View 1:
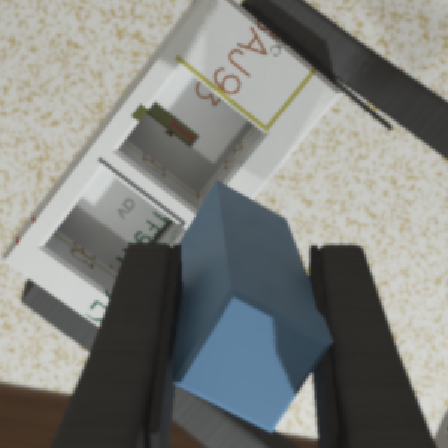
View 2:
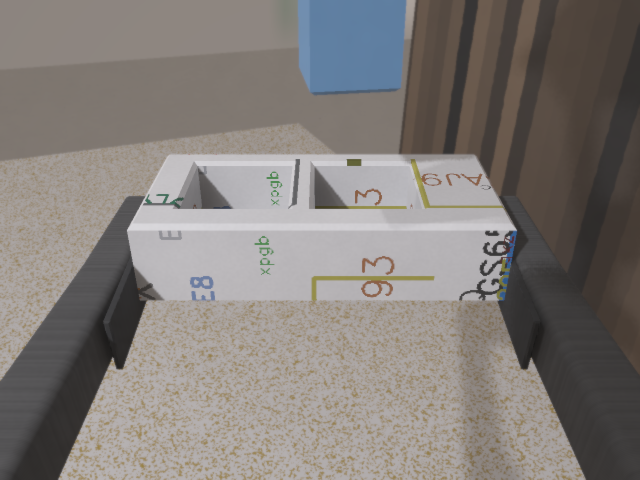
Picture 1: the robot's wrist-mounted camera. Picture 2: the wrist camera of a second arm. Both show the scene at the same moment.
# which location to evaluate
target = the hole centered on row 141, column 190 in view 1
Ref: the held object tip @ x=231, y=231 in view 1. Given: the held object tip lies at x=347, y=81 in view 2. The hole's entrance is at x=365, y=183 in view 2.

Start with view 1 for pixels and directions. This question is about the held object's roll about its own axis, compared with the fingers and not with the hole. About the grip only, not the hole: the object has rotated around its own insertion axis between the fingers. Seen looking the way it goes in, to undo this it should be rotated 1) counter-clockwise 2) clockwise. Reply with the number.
1

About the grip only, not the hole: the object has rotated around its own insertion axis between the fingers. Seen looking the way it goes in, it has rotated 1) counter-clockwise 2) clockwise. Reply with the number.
2

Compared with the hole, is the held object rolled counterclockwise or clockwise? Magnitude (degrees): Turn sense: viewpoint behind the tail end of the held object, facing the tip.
Counterclockwise, 9°

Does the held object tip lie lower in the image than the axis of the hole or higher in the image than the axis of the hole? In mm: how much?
Lower, 11.9 mm

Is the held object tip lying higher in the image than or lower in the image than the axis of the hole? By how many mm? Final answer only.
Lower, 11.9 mm

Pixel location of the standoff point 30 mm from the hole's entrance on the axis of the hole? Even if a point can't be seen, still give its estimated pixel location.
x=191, y=174

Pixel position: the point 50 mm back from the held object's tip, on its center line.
x=248, y=338

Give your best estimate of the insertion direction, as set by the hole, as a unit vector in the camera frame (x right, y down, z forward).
[-0.04, -0.34, 0.94]

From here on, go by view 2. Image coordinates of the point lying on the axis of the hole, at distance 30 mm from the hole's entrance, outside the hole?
x=370, y=39

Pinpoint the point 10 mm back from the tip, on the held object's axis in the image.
x=348, y=21

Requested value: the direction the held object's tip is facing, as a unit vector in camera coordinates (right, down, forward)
[0.00, 0.86, 0.50]

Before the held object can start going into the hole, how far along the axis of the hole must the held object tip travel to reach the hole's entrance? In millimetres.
25.8 mm

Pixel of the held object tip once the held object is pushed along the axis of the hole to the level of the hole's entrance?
x=344, y=212

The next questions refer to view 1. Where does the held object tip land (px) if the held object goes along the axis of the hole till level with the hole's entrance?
x=225, y=197
